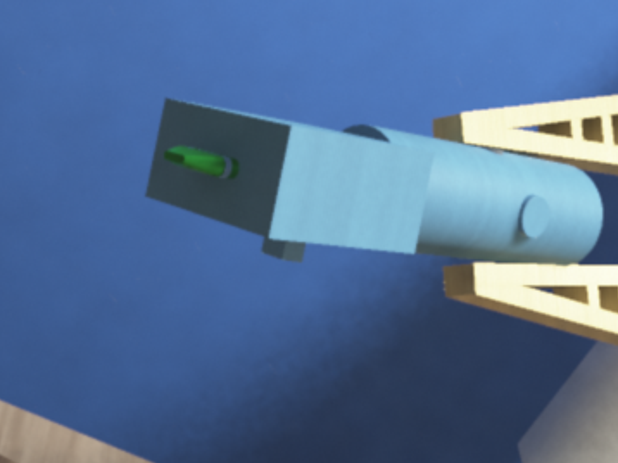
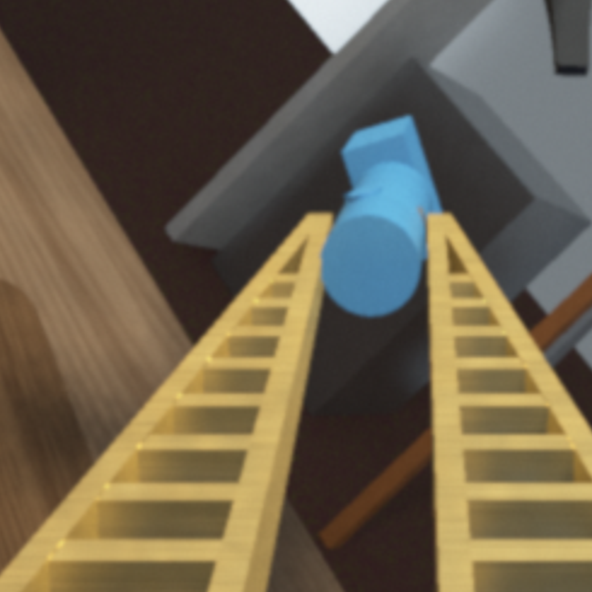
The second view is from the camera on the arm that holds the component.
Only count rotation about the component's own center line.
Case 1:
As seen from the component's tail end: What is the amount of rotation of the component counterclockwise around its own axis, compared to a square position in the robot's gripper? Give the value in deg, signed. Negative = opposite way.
18
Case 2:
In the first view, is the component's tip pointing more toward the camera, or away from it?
Toward
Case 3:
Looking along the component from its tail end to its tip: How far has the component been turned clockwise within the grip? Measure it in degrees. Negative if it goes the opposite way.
-18
